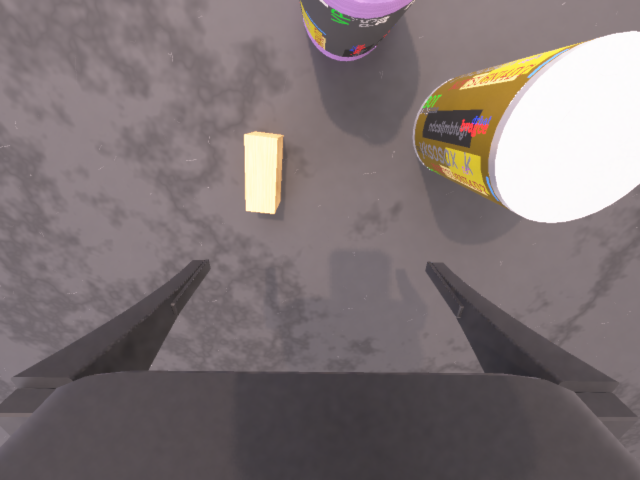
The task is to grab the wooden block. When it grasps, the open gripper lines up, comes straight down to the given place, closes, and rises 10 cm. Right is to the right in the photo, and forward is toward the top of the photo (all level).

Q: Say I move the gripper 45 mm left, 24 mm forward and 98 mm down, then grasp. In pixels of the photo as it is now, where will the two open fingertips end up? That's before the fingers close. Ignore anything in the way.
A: (196, 170) and (328, 172)

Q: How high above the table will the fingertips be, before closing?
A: 22 mm

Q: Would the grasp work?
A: Yes.

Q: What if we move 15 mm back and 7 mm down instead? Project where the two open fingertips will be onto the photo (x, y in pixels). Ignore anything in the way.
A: (220, 280) and (415, 282)

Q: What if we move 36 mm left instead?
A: (134, 263) and (350, 266)

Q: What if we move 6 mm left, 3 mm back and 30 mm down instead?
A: (221, 241) and (396, 242)

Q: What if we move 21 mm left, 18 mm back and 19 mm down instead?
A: (193, 273) and (372, 275)

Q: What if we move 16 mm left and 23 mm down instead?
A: (197, 242) and (382, 244)

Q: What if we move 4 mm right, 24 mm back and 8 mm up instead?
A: (221, 313) and (430, 315)

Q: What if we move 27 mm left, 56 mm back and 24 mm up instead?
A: (159, 385) and (369, 387)

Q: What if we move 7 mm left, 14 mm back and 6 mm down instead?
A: (207, 280) and (404, 282)
